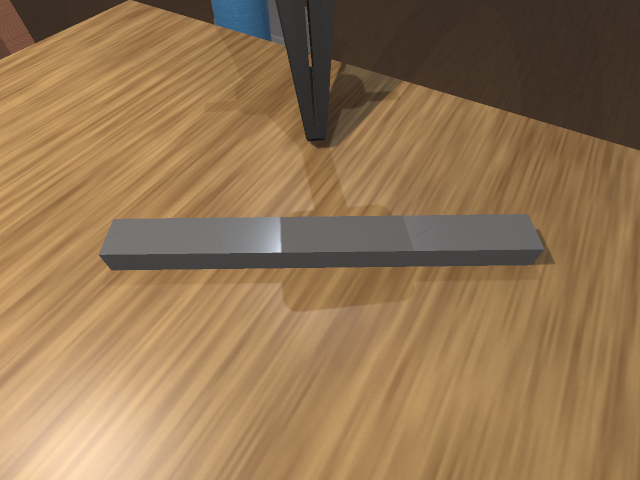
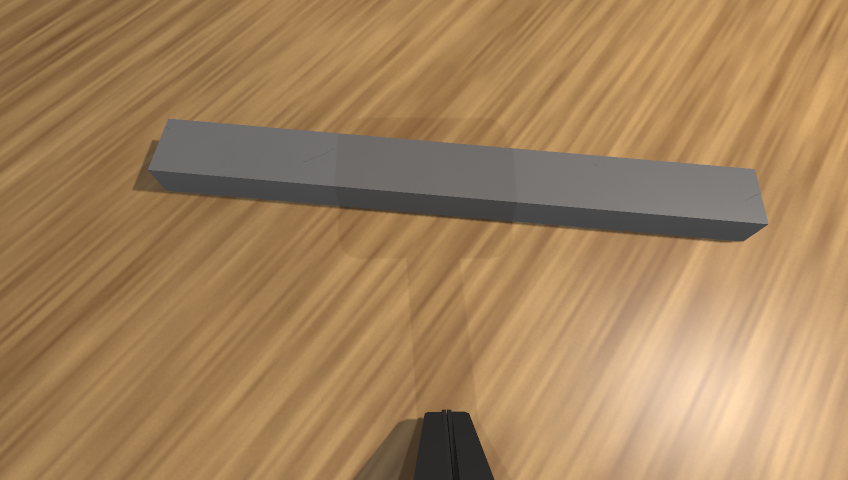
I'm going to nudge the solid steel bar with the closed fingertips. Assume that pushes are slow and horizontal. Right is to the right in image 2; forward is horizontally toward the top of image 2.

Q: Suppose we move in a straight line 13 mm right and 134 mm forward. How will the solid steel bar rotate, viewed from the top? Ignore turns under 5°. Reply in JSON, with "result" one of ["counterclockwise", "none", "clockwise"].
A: {"result": "counterclockwise"}
